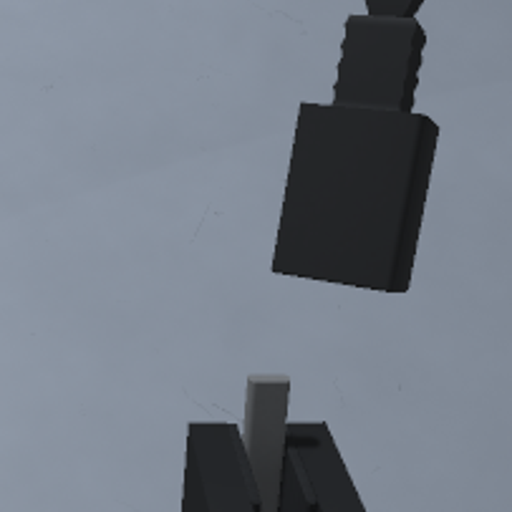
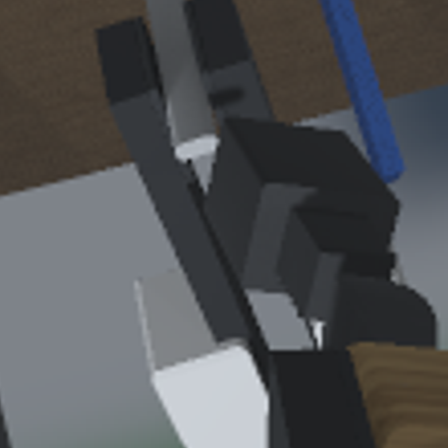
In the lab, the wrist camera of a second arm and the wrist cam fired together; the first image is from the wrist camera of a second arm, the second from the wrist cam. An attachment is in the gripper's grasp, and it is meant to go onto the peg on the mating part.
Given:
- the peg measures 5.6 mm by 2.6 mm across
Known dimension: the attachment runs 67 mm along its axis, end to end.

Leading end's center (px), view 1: (340, 282)
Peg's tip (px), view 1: (268, 378)
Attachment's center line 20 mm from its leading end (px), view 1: (369, 126)
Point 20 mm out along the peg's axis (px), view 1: (282, 230)
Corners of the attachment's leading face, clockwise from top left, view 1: (268, 272), (295, 273), (409, 292), (391, 293)
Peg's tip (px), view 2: (196, 147)
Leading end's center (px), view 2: (274, 171)
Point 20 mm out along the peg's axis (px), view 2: (218, 250)
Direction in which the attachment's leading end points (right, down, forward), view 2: [-0.18, -0.40, 0.90]
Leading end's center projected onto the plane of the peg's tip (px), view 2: (258, 111)
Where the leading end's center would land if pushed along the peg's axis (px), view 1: (330, 370)

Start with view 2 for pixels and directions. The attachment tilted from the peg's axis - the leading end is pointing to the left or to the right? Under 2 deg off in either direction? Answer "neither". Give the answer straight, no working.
Left

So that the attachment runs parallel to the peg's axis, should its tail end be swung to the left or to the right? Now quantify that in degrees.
7 deg left

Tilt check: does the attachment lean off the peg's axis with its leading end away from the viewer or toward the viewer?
Away

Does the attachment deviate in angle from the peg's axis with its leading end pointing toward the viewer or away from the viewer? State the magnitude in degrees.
15 deg away

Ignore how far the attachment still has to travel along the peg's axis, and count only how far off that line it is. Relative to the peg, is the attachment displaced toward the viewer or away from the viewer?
Toward the viewer

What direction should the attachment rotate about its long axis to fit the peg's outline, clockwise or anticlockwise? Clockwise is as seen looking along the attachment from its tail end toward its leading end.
Anticlockwise

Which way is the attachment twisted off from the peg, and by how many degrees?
Clockwise, 31°

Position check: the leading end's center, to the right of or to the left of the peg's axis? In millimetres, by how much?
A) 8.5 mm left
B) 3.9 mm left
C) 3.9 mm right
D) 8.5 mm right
D
